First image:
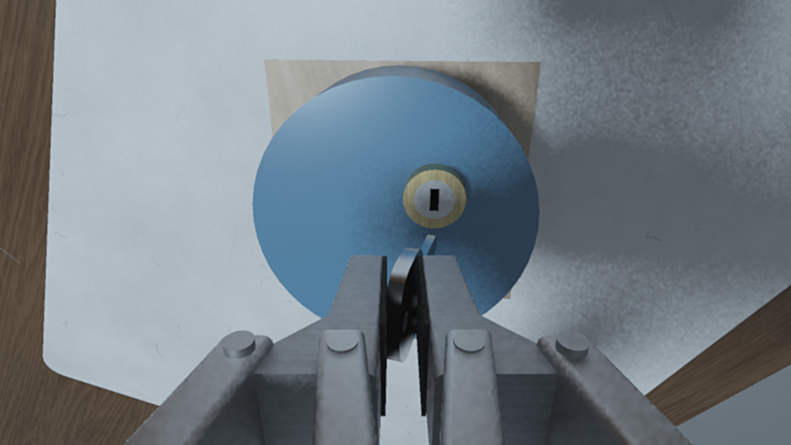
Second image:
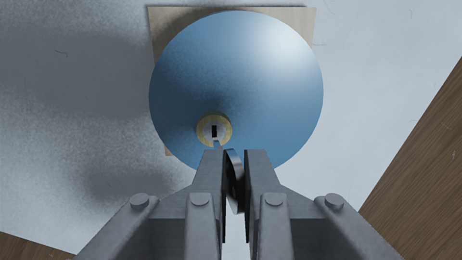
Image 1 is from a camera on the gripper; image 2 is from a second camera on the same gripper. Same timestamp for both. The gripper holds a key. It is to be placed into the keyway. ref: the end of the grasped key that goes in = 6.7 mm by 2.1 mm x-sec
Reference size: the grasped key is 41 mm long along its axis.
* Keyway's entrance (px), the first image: (434, 199)
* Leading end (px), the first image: (433, 241)
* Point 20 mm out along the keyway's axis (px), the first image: (435, 227)
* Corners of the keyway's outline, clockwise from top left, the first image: (430, 188), (439, 188), (438, 211), (429, 210)
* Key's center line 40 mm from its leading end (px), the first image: (393, 329)
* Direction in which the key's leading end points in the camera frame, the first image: [0.27, -0.39, 0.88]
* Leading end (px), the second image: (215, 141)
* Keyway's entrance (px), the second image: (214, 131)
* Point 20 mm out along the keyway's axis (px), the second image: (214, 149)
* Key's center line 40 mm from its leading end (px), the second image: (240, 196)
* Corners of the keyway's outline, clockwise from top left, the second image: (211, 125), (216, 125), (217, 137), (211, 137)
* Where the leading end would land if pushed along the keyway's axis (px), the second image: (214, 124)
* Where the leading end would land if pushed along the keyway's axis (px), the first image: (432, 212)
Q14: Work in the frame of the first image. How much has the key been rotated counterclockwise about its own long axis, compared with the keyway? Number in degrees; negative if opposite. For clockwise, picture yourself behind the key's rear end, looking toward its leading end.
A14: 0
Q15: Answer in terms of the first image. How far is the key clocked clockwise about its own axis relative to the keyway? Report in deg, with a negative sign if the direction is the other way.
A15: 0
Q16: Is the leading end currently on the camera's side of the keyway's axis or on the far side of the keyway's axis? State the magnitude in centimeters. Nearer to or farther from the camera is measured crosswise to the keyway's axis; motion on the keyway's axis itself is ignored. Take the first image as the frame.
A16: Far side, 0.42 cm
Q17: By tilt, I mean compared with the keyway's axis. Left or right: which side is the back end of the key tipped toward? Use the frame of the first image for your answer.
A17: Left
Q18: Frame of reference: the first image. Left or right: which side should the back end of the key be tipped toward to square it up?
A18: Right
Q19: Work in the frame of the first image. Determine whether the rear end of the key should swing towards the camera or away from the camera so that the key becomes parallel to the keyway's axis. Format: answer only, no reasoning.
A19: Away
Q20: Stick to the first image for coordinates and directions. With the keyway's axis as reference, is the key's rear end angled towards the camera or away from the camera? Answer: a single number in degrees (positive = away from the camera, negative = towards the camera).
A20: -2
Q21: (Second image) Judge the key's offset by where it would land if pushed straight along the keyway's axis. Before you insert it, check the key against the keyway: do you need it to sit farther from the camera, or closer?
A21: Farther
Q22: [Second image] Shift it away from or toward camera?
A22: Away
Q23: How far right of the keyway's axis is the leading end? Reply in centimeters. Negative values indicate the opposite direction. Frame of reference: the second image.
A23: 0.04
